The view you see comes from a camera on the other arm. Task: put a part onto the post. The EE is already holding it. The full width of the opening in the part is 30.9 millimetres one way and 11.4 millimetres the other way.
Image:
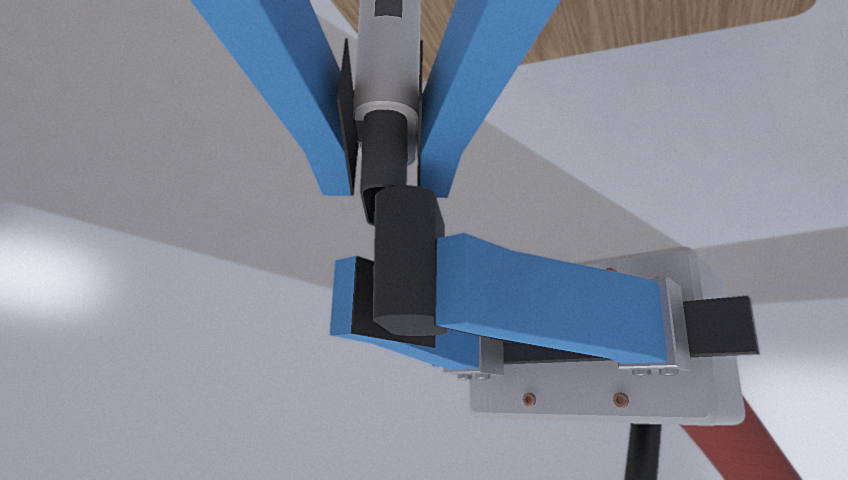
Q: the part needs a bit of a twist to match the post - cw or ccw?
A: cw
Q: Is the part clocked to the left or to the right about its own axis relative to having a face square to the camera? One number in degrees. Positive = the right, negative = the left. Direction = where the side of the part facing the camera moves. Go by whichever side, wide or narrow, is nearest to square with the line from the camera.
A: -9
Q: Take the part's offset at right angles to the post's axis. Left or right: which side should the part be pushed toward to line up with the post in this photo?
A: left
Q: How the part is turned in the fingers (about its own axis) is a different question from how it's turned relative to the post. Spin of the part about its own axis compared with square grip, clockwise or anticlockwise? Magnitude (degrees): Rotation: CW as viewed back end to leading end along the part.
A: Clockwise, 30°
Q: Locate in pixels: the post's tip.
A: [384, 208]
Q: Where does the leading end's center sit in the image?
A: [412, 211]
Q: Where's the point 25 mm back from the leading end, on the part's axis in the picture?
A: [413, 310]
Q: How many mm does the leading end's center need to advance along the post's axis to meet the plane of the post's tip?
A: 0.6 mm
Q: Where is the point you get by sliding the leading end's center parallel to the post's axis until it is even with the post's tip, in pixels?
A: [412, 209]
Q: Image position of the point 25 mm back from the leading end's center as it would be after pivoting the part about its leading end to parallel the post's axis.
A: [410, 310]
